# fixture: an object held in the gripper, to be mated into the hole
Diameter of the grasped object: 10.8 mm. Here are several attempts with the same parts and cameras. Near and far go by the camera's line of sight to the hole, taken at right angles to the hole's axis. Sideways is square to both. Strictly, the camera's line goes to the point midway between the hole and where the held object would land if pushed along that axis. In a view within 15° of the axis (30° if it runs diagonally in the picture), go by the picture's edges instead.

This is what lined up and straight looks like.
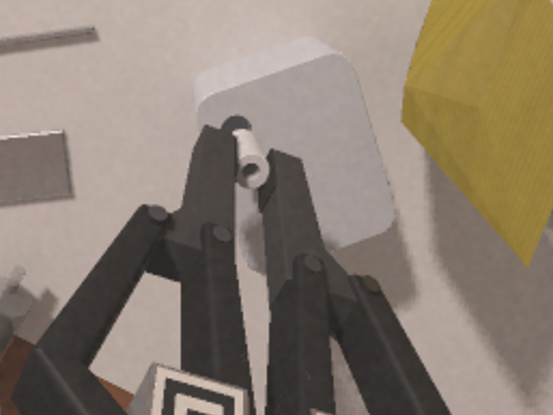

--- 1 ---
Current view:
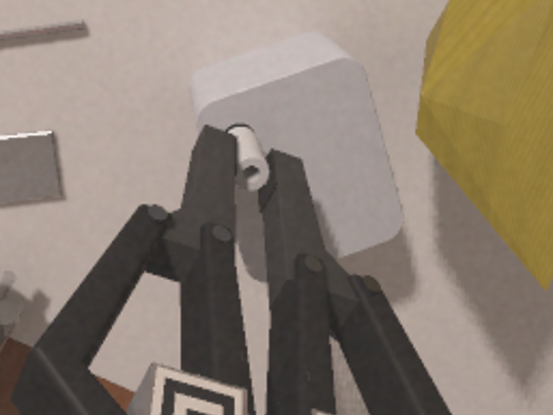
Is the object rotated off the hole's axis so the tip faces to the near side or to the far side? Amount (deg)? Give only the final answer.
0°
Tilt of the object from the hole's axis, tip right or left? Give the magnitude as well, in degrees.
0°
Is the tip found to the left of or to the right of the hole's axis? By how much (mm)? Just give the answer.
0 mm
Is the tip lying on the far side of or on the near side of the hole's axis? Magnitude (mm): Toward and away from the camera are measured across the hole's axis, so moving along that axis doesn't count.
0 mm
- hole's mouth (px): x=239, y=139
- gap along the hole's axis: 3 mm

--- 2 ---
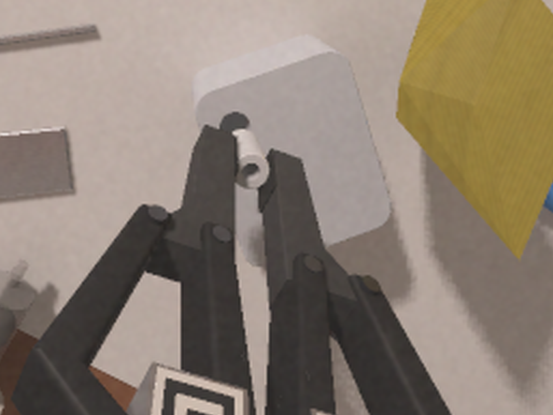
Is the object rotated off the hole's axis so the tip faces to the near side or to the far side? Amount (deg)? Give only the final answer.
0°
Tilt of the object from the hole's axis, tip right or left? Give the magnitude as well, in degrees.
0°
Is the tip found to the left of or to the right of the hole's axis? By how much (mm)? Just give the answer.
0 mm
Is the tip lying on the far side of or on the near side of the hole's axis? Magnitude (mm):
0 mm
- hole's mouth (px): x=235, y=127
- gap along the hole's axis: 19 mm

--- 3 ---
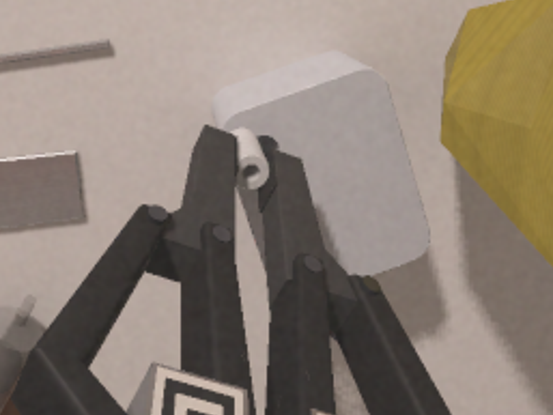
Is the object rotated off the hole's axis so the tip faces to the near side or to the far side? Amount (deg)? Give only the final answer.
3° to the near side
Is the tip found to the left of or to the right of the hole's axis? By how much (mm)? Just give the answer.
6 mm left
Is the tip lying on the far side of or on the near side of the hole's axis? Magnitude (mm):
6 mm to the near side
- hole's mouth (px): x=263, y=151
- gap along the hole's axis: 2 mm

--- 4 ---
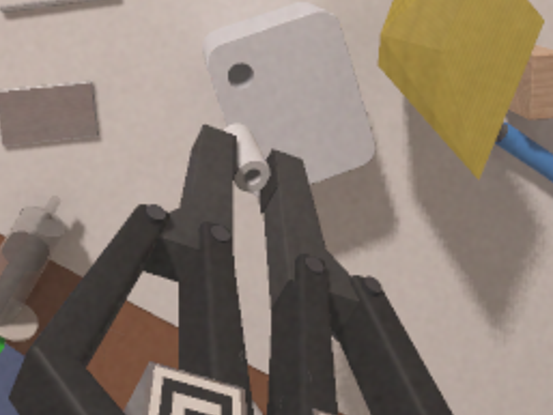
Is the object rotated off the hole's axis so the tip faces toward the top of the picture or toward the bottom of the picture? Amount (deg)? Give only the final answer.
10° up
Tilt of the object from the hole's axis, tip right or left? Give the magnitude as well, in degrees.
6° left
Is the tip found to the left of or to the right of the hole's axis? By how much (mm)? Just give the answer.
8 mm left
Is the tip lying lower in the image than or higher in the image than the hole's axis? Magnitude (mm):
8 mm lower
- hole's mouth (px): x=240, y=75
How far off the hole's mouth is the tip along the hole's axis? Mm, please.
Can't tell exactly when looking along the axis: probably 46 to 72 mm. A look from the side would help.

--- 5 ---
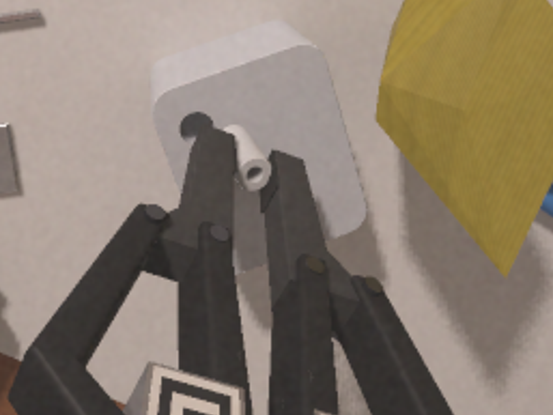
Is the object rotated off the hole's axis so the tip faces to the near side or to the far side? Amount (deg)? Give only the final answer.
6° to the near side
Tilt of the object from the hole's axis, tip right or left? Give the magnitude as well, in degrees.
7° left
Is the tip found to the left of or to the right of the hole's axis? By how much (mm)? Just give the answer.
10 mm right
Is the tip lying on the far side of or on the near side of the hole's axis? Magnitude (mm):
7 mm to the far side
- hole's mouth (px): x=196, y=128
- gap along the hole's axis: 1 mm

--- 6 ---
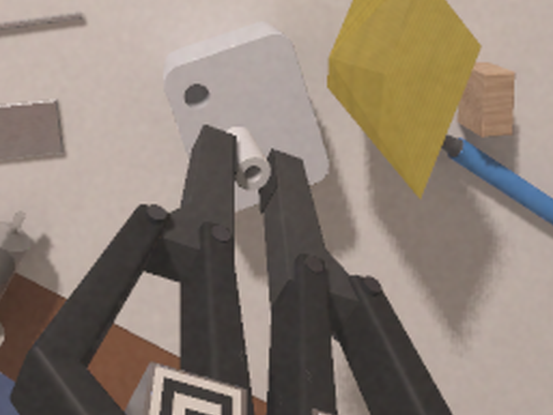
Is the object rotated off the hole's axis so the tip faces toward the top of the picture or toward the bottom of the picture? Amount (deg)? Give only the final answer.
5° up
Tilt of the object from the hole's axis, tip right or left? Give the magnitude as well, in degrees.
6° left
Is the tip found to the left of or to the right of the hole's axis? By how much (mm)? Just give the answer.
10 mm right
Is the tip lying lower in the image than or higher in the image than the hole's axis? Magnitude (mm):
1 mm higher
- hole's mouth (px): x=196, y=96
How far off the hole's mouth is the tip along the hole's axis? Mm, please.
Can't tell exactly when looking along the axis: probably 54 to 80 mm. A look from the side would help.

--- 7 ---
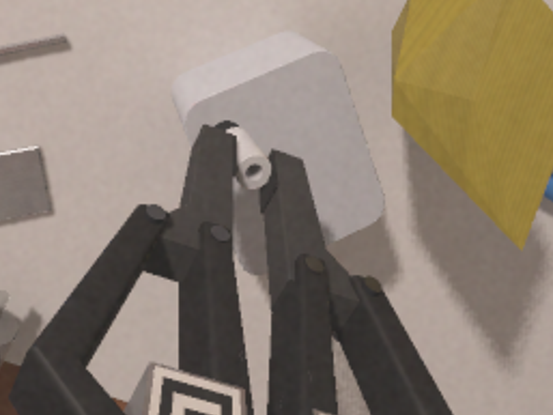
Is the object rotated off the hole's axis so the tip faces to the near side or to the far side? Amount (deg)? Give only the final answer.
2° to the near side
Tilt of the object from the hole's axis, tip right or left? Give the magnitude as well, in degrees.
1° left
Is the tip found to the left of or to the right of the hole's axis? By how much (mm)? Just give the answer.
1 mm right
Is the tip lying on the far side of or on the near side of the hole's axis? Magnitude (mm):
1 mm to the near side
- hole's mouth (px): x=226, y=136
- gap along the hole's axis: 11 mm
